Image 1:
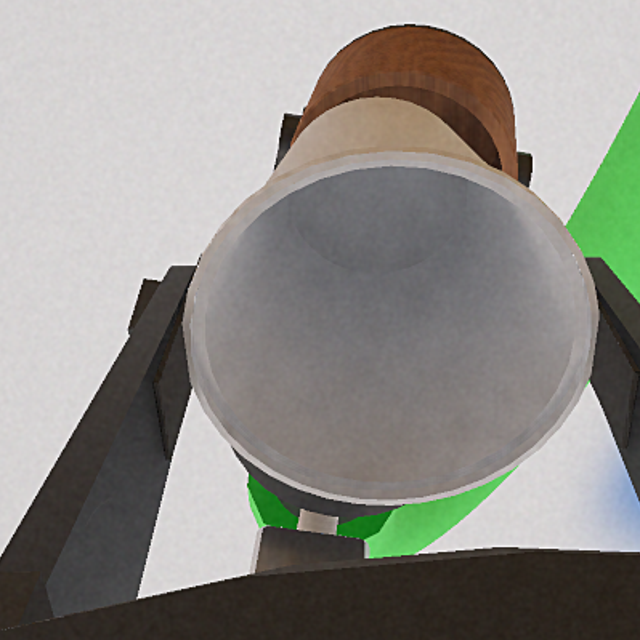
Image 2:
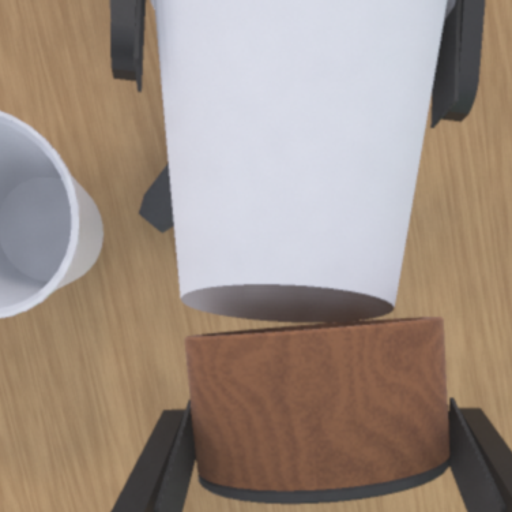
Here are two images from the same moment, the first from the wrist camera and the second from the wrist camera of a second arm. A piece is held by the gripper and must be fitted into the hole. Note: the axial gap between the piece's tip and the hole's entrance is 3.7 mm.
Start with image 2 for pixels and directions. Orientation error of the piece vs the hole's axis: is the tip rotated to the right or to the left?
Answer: Left
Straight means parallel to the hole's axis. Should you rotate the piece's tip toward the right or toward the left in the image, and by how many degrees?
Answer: Toward the right, 7°
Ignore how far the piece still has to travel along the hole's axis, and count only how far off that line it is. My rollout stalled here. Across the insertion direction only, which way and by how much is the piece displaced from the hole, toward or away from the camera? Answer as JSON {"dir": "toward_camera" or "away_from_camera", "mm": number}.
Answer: {"dir": "toward_camera", "mm": 1.1}
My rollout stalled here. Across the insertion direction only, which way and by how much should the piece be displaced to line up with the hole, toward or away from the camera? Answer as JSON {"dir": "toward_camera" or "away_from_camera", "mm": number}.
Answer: {"dir": "away_from_camera", "mm": 1.1}
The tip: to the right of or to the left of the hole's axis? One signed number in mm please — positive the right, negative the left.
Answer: -4.1
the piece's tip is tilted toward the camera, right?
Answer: yes
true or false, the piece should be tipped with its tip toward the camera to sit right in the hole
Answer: false
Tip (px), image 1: (377, 191)
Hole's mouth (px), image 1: (400, 180)
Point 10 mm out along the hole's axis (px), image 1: (396, 207)
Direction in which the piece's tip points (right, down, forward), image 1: [-0.02, -0.46, 0.89]
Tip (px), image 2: (287, 306)
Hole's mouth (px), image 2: (313, 326)
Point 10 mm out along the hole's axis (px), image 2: (308, 267)
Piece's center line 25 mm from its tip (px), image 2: (293, 160)
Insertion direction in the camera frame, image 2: [0.08, 0.99, 0.14]
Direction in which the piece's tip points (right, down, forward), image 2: [-0.04, 1.00, -0.02]
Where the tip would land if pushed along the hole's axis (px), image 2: (289, 328)
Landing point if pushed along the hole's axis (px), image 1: (379, 181)
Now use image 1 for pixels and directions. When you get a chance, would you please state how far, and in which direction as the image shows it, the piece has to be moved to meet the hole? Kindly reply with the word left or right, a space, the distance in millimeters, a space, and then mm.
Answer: right 4.1 mm
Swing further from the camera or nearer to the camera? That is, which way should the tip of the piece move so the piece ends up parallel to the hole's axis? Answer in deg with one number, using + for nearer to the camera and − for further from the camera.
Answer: 10
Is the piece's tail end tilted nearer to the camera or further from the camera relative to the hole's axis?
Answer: Nearer
